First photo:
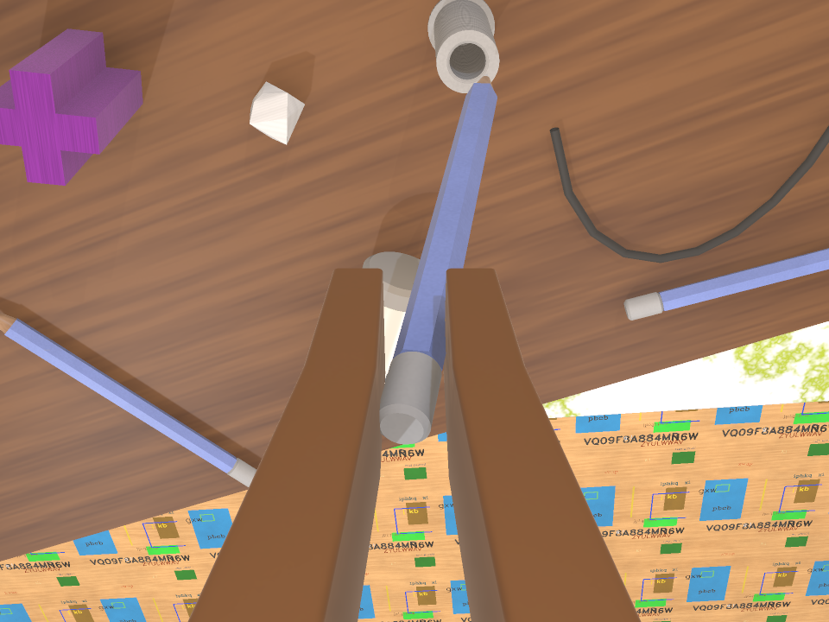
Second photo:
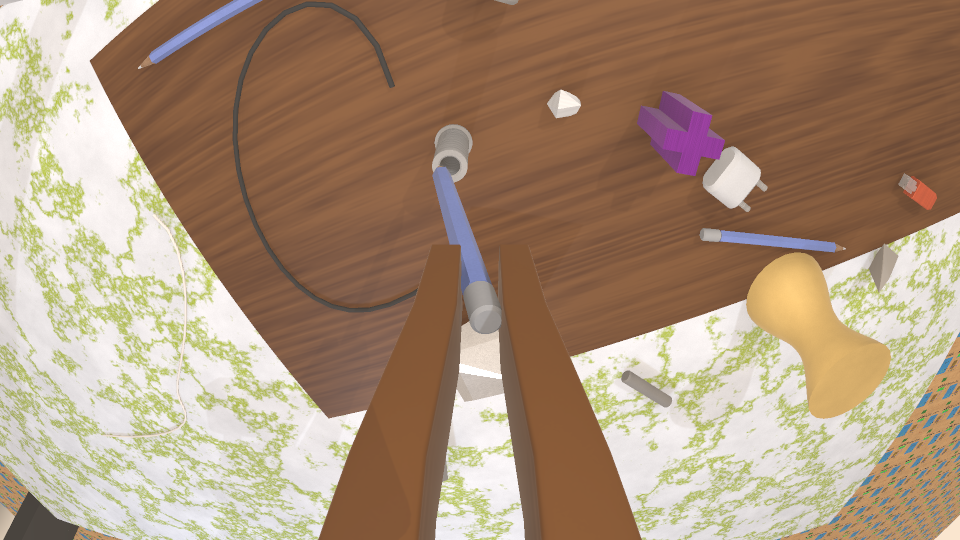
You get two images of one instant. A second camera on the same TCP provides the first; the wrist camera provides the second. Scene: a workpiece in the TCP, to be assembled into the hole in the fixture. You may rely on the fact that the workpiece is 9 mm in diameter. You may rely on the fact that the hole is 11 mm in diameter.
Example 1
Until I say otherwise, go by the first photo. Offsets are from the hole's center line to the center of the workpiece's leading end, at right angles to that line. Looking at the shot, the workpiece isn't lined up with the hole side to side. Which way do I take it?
Left
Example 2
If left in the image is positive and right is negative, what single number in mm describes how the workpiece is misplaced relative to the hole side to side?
-4.6 mm
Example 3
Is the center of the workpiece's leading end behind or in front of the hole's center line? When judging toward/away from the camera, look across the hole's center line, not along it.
behind
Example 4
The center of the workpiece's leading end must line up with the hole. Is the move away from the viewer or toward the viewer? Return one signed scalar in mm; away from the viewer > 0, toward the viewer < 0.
-3.6
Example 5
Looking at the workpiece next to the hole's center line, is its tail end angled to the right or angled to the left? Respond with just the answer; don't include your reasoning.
left
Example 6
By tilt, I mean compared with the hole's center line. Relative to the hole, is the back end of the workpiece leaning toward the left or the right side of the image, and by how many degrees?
Toward the left side, 10 degrees
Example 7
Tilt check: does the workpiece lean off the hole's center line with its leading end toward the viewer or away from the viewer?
toward
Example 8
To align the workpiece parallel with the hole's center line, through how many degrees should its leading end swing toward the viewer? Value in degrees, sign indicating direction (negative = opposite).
-3
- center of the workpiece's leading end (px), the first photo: (486, 75)
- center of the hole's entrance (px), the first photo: (467, 62)
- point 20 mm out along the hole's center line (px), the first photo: (471, 83)
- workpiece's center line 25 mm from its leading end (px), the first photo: (478, 110)
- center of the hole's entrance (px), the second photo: (449, 166)
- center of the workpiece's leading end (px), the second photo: (438, 166)
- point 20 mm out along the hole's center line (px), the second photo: (447, 181)
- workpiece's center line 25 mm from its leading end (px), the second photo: (443, 180)
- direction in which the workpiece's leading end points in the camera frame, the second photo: [-0.16, -0.46, 0.87]
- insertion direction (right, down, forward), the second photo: [0.00, -0.54, 0.84]
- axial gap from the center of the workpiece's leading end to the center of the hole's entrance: 5.2 mm
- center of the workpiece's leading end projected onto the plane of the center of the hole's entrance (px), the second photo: (439, 162)
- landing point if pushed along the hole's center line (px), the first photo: (485, 70)
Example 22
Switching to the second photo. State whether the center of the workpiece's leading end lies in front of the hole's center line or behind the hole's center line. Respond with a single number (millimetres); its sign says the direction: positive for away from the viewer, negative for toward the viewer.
-1.2
